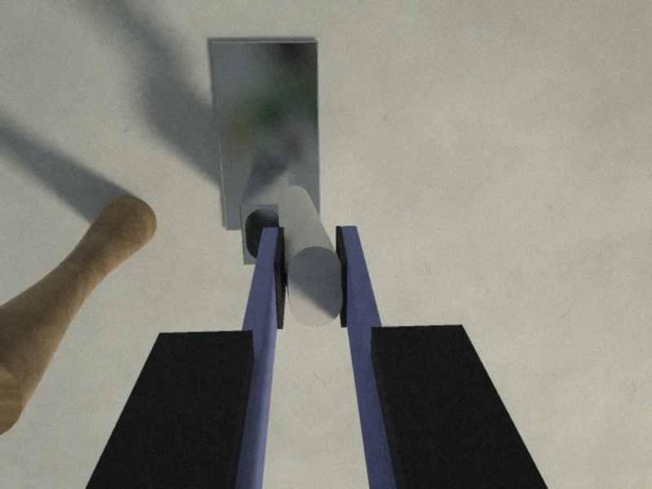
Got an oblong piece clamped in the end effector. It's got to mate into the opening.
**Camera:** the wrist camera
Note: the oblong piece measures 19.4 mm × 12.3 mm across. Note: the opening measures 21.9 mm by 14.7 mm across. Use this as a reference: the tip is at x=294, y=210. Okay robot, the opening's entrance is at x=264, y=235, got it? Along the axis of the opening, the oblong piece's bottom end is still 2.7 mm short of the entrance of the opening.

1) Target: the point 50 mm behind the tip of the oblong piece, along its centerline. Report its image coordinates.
x=304, y=246
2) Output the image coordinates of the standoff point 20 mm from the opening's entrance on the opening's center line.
x=261, y=254
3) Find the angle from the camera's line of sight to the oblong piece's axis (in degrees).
12.3°
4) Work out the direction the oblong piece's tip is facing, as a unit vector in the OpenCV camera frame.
[-0.12, -0.27, 0.96]
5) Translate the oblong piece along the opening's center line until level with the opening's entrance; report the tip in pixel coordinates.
x=294, y=208
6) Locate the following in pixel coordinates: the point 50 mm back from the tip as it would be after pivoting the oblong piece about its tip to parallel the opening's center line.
x=295, y=260
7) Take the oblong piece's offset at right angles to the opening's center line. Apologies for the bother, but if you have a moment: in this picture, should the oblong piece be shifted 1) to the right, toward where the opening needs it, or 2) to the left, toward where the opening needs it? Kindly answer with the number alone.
2
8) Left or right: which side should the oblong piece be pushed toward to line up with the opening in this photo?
left
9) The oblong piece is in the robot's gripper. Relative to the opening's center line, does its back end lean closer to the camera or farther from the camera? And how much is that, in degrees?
Closer, 5.3°
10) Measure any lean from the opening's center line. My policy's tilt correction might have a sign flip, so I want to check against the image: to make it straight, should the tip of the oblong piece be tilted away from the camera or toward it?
The tip should be tilted toward the camera.
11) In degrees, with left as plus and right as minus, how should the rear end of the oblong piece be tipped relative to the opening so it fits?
+2.6°
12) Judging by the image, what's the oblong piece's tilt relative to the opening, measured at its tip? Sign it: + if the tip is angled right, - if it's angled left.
-2.6°
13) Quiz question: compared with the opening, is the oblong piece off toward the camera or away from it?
Toward it
